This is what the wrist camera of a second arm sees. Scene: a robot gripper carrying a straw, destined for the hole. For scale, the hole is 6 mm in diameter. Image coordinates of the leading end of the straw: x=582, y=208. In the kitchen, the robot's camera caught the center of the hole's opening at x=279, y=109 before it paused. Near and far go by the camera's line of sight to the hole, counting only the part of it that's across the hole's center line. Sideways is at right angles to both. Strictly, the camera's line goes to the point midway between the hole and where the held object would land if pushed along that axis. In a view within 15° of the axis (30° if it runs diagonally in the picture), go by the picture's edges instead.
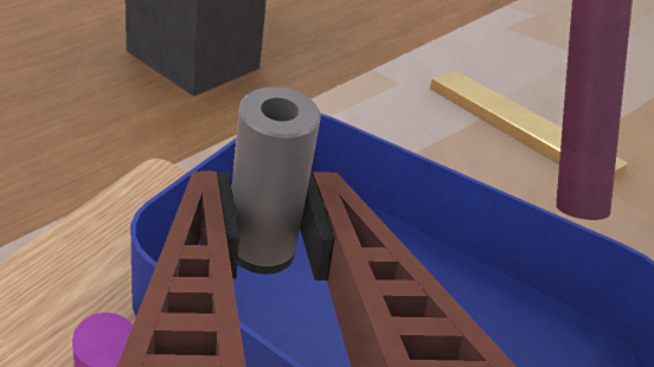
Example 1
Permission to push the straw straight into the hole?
Not yet. Tilt the straw's rear end 12.9 deg right and 15.9 deg towards the camera, pivoting on its tip. Shift the straw 3.7 cm left and 2.2 cm away from the camera. Then guide it straight in.
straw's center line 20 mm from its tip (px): x=600, y=16
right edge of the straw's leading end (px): x=610, y=211
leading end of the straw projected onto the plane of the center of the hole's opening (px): x=531, y=305
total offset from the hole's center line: 4.3 cm
